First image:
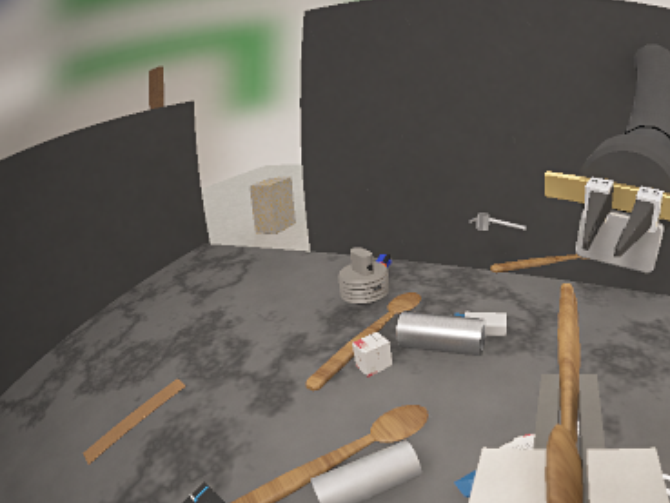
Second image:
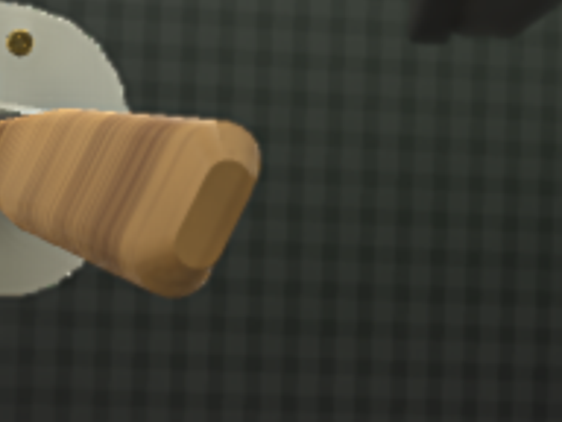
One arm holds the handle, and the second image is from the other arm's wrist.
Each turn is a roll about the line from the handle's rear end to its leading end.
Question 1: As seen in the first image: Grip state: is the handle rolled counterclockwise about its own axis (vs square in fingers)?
Yes

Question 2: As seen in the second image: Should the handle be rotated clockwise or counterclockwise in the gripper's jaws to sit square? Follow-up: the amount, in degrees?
Counterclockwise, 16 degrees

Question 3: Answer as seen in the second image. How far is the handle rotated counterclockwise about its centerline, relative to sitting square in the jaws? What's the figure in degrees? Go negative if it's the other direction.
-16

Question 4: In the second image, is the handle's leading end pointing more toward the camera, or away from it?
Toward

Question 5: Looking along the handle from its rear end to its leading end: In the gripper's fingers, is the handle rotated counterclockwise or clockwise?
Counterclockwise
